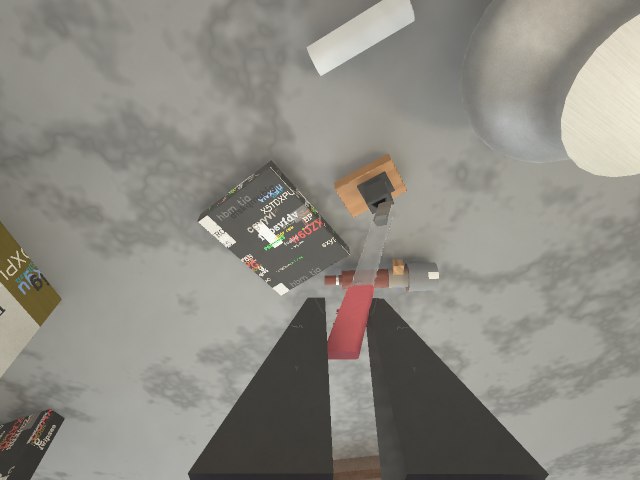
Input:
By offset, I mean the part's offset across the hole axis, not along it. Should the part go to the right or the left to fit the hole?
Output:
It should go to the left.
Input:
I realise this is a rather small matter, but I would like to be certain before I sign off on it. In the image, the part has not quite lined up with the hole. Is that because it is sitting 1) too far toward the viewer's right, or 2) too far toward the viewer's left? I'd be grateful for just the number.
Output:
1
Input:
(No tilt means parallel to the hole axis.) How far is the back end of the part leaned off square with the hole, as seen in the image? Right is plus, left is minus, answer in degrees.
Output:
-17°
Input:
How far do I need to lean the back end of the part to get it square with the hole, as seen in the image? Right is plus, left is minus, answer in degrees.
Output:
17°
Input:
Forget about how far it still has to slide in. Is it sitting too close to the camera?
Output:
Yes
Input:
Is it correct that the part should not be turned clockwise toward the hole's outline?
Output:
Yes
